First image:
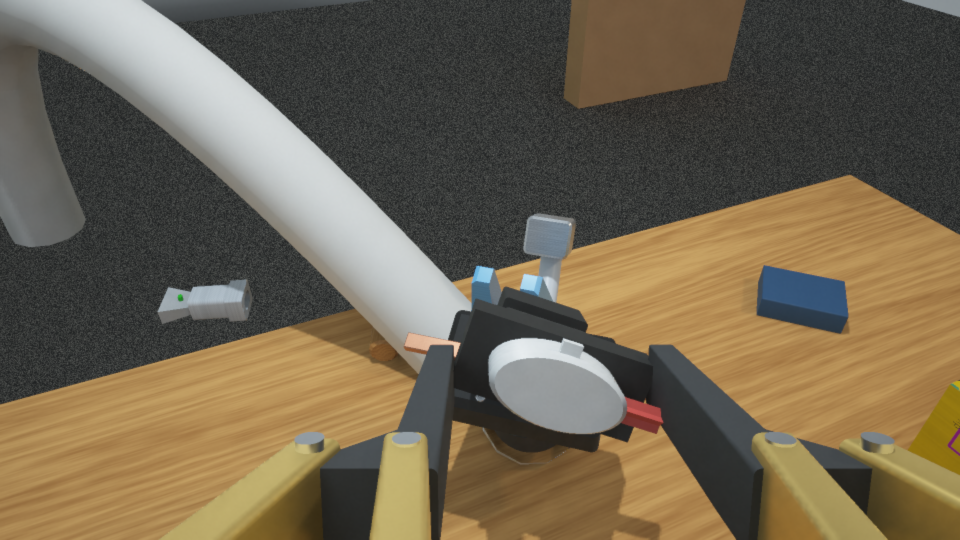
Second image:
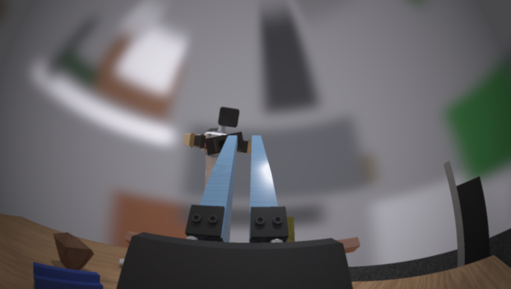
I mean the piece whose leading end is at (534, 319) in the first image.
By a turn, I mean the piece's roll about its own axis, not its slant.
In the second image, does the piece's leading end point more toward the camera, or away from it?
Toward
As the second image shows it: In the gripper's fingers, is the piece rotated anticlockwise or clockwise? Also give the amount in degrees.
18 deg anticlockwise
